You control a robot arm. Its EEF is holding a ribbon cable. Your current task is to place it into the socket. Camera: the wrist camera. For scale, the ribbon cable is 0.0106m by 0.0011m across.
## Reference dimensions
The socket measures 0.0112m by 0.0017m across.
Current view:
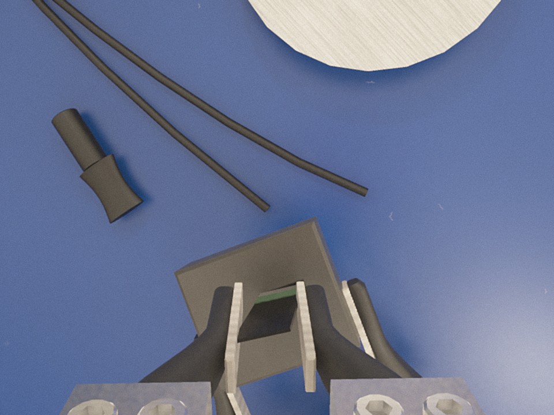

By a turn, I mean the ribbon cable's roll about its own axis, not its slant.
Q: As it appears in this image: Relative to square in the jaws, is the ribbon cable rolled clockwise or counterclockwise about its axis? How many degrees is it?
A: 14° counterclockwise

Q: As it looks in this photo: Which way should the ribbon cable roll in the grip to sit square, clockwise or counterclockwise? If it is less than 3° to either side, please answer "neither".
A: clockwise

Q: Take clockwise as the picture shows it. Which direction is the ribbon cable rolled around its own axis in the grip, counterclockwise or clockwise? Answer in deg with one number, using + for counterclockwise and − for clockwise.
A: 14
